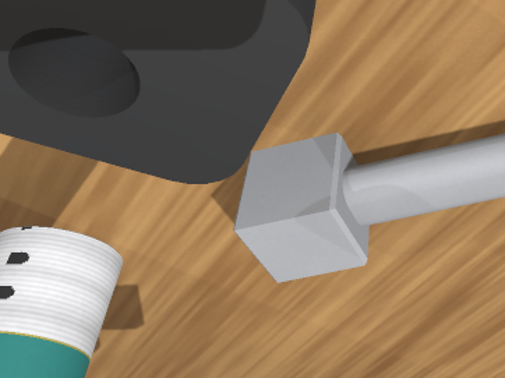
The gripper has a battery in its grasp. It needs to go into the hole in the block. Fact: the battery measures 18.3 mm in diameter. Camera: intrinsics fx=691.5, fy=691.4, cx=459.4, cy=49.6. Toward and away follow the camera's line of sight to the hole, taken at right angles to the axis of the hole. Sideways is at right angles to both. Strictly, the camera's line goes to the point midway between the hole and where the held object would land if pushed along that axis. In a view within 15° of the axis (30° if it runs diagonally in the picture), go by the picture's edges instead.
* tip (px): (61,250)
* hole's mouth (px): (75,75)
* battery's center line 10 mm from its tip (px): (35,315)
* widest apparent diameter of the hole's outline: 136 px
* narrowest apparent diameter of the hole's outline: 83 px
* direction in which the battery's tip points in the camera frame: [0.01, -0.77, 0.64]
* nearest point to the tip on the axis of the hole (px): (20,179)
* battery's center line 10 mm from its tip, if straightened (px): (35,310)
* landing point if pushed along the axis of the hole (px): (106,146)

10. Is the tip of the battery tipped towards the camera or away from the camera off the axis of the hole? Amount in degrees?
9.9 degrees towards

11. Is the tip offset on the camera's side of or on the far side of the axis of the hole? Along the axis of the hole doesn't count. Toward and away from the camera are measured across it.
far side

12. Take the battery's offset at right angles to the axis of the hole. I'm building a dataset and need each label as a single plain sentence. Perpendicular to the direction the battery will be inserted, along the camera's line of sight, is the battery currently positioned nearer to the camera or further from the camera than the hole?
It is positioned further from the camera.
